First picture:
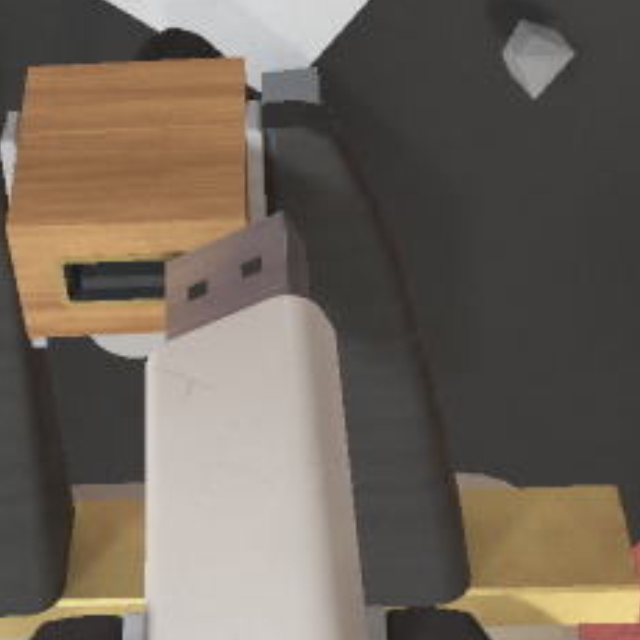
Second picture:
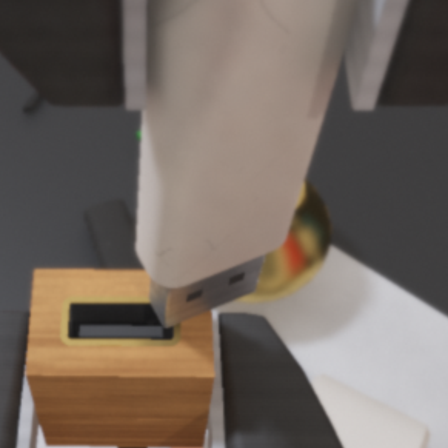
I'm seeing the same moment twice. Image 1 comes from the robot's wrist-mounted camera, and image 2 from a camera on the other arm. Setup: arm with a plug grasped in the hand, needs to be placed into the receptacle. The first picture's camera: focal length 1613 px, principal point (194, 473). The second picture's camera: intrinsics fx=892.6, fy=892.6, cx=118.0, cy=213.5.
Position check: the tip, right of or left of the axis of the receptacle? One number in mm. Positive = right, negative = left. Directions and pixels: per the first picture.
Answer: 9.1
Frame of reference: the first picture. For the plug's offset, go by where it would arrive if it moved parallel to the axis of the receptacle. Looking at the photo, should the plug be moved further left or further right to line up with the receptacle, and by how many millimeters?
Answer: Further left, 9.1 mm
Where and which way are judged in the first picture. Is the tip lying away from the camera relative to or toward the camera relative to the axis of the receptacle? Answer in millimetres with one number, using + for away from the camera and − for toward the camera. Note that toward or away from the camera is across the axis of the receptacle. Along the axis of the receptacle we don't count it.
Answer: -4.2
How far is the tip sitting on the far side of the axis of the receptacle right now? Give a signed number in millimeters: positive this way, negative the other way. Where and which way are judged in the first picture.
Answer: -4.2
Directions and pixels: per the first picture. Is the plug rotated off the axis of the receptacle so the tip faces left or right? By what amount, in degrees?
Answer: left, 2°
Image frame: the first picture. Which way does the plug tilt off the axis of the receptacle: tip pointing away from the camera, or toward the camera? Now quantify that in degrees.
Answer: 0°
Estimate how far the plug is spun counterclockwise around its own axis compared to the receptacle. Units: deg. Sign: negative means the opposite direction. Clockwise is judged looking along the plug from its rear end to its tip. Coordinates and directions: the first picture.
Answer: 26
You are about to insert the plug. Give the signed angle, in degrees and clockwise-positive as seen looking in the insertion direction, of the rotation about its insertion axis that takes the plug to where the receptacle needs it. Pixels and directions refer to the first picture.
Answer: +26°
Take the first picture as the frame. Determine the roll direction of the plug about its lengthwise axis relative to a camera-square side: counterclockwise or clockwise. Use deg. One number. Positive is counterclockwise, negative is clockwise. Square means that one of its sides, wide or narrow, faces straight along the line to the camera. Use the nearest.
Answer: 26
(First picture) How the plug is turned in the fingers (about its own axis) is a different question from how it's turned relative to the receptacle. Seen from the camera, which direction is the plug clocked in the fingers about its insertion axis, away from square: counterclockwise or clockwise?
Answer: counterclockwise
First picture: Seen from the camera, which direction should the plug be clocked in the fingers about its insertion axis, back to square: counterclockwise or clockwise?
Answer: clockwise
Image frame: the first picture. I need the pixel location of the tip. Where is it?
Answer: (234, 251)
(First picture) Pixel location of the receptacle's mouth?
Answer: (132, 280)
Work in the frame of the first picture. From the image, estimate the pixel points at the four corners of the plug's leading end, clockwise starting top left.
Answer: (163, 261), (283, 208), (306, 242), (188, 293)
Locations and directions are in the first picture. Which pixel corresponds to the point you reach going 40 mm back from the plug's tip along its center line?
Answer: (253, 619)
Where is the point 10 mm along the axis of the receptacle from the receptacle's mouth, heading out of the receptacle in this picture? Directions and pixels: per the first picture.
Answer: (127, 358)
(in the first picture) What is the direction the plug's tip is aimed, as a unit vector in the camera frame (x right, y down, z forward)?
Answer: [-0.02, -0.76, 0.65]
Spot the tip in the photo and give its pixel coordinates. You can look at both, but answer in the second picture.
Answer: (202, 295)
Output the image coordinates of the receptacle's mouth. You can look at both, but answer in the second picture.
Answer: (120, 321)
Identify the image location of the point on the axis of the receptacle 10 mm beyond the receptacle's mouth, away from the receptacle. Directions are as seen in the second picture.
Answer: (118, 278)
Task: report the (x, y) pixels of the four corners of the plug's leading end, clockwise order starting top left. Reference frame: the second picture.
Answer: (147, 298), (237, 262), (256, 292), (164, 330)
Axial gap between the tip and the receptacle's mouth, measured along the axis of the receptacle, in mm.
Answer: 0.4 mm
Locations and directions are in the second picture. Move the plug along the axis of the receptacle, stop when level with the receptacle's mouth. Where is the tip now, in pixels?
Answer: (201, 296)
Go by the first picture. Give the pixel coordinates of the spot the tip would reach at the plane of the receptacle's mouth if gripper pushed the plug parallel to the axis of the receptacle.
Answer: (234, 249)
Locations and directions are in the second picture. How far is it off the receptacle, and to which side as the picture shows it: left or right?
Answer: 9.4 mm to the right
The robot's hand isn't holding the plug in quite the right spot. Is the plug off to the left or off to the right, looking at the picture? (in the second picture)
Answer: It's off to the right.
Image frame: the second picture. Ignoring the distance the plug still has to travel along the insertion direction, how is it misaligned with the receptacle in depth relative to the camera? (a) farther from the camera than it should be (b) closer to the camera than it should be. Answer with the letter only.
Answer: a
